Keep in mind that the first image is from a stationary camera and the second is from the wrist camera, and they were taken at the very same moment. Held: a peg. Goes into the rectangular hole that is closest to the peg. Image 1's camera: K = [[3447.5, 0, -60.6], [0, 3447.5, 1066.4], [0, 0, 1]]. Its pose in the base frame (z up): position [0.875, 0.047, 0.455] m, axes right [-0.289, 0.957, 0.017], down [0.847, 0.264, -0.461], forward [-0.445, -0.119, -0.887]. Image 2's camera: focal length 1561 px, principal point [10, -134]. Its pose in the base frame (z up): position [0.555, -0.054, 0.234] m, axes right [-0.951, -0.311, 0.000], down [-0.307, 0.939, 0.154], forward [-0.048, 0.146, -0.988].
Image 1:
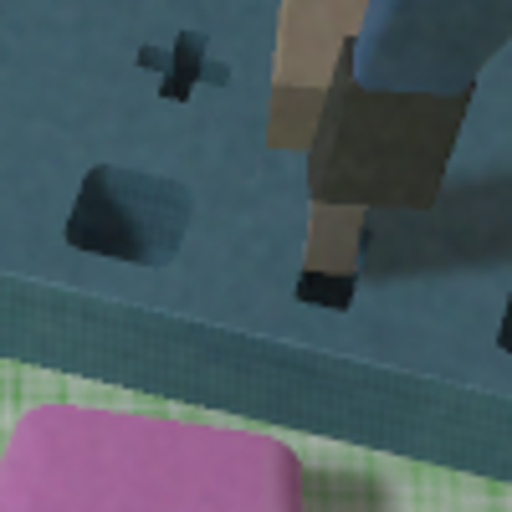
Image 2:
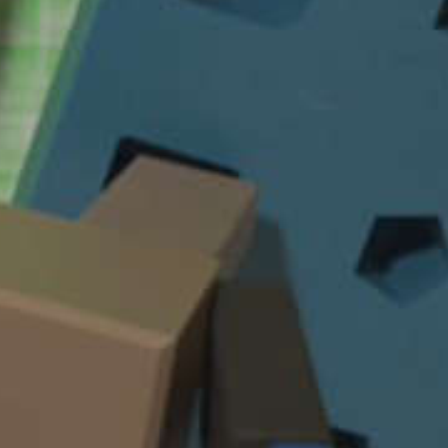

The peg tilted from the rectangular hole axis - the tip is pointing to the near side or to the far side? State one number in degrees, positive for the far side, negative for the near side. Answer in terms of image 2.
10
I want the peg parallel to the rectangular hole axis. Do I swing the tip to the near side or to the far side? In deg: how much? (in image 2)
Near side, 10°
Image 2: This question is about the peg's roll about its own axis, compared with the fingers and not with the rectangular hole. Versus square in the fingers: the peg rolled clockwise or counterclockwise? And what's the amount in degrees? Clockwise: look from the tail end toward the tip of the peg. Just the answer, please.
Clockwise, 9°
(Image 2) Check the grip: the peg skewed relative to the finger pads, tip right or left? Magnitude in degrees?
Right, 16°
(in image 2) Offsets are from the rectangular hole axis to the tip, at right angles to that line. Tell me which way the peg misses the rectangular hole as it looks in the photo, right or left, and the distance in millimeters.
Right, 2.1 millimeters
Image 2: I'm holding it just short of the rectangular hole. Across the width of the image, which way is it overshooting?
To the right.
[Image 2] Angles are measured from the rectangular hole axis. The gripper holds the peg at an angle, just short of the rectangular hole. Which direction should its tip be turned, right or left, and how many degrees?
Left, 16 degrees
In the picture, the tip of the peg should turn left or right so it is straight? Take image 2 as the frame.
left
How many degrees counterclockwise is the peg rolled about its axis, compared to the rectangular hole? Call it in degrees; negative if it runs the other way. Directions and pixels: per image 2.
9
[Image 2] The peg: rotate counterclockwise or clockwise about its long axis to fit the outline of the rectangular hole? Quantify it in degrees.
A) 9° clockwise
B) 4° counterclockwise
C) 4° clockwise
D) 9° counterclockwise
A
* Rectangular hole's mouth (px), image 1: [332, 265]
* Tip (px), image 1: [334, 223]
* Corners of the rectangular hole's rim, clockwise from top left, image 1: [318, 217], [373, 231], [347, 312], [292, 299]
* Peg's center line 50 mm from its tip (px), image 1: [354, 80]
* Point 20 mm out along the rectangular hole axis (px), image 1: [348, 176]
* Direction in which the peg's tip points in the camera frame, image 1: [0.05, 0.16, 0.99]
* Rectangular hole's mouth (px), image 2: [171, 183]
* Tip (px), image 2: [192, 199]
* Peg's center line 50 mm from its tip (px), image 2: [88, 340]
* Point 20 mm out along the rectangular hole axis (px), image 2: [188, 243]
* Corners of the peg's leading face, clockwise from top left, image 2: [137, 154], [261, 185], [249, 245], [126, 213]
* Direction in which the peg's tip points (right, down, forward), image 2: [0.31, -0.07, 0.95]
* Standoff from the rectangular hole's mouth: 7.3 mm
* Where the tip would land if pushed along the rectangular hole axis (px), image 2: [186, 179]
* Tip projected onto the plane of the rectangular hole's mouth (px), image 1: [328, 255]
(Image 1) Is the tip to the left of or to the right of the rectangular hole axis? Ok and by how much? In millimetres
Left, 0.9 mm
